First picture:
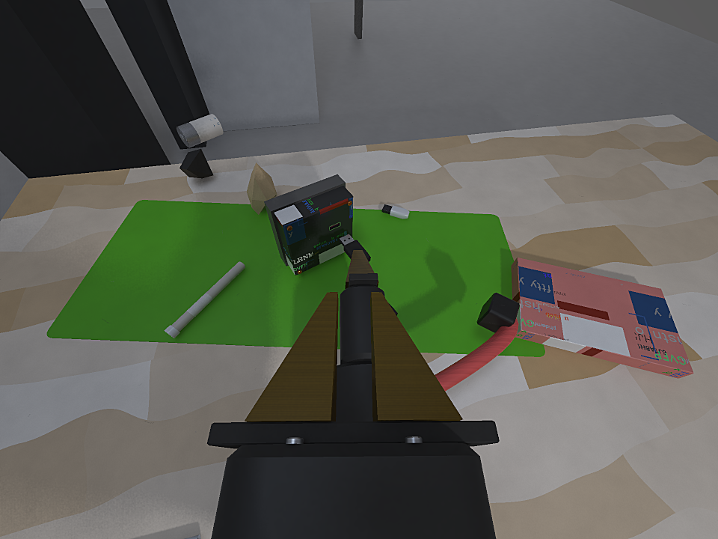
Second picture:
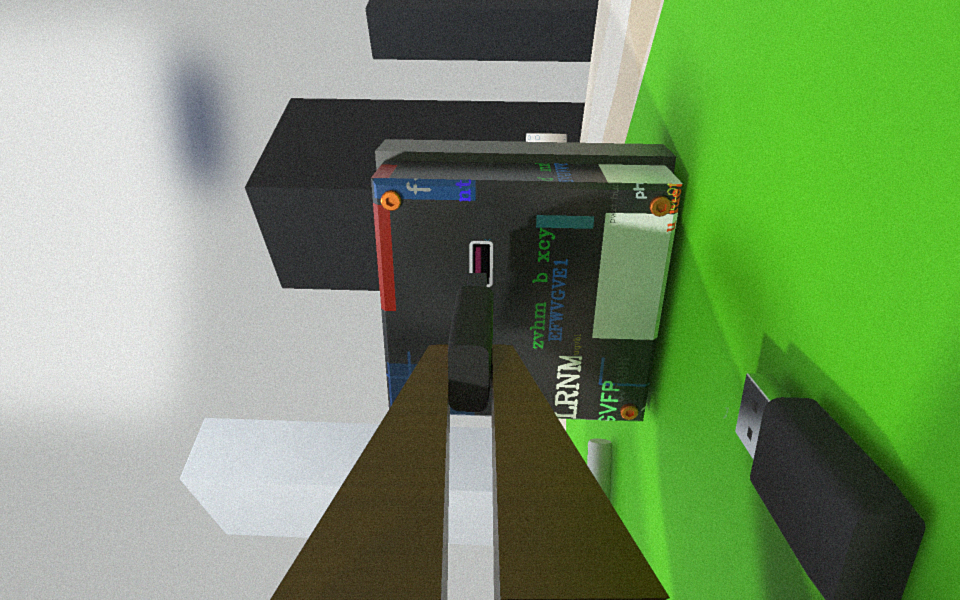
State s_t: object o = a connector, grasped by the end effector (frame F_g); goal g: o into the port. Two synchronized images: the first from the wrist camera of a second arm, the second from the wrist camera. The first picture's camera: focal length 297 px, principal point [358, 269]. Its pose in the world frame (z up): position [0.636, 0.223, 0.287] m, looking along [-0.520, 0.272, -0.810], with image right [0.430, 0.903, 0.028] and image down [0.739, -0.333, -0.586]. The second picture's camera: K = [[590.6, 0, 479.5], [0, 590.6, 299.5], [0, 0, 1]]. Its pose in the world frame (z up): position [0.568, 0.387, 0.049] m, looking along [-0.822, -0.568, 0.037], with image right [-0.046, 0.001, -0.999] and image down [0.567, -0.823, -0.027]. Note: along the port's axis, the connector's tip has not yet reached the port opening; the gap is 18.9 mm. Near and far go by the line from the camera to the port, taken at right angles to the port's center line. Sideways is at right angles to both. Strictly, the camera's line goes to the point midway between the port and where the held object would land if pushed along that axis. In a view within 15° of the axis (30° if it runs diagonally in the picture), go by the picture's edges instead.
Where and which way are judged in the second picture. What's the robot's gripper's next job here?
It's lined up and straight, so slide it straight in.
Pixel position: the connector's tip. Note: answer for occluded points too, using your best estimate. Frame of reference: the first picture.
[344, 237]
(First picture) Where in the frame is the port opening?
[334, 226]
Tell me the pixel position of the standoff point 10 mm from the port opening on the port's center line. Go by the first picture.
[339, 232]
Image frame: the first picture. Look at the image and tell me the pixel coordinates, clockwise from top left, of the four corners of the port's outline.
[329, 226], [339, 222], [339, 225], [329, 230]
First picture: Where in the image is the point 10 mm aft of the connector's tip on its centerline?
[349, 243]
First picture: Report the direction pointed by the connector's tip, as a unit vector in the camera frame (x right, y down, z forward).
[-0.54, -0.69, 0.48]
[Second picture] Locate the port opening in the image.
[481, 264]
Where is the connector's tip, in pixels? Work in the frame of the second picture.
[477, 294]
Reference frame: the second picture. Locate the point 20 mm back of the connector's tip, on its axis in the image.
[473, 334]
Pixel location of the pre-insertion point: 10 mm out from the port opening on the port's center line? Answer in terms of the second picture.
[479, 279]
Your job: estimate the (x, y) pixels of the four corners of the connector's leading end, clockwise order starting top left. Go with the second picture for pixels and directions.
[468, 272], [486, 272], [486, 315], [468, 314]
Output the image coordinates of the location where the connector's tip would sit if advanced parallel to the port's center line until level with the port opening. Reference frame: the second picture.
[481, 264]
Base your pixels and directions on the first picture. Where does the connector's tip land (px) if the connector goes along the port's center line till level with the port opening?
[334, 226]
